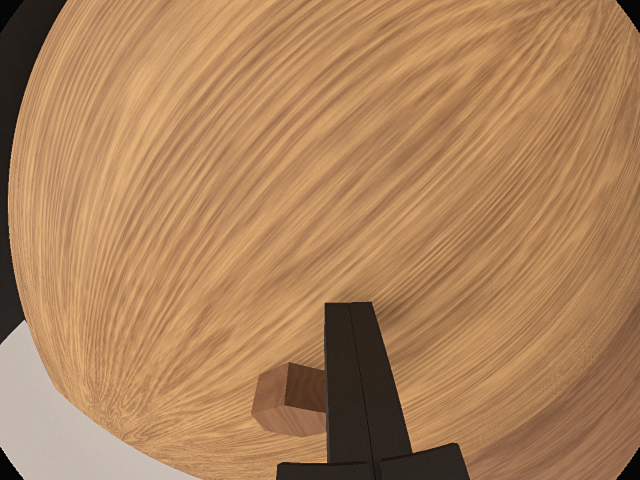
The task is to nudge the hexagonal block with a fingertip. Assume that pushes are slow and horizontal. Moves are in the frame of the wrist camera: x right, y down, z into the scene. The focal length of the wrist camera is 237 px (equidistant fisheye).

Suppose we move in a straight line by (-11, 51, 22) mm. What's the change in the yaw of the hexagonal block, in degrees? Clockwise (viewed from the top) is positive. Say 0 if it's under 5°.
31

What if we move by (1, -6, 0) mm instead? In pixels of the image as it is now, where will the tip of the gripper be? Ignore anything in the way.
(349, 308)

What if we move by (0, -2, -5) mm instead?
(347, 320)
